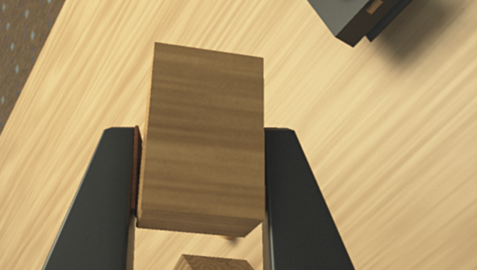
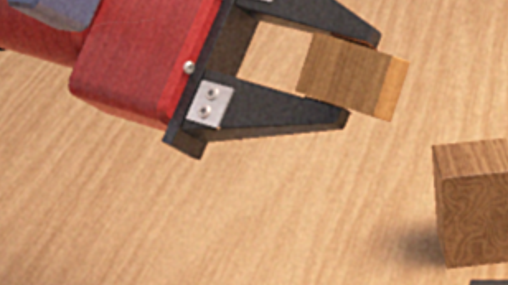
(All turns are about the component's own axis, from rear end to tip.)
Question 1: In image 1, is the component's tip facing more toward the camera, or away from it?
Away
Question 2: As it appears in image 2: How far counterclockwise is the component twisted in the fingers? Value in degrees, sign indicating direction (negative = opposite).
11
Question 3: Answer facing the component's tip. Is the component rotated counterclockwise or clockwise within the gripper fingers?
Counterclockwise
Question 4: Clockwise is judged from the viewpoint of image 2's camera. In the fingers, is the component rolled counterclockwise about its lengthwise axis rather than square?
Yes
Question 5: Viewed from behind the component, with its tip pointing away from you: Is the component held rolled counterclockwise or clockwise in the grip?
Clockwise
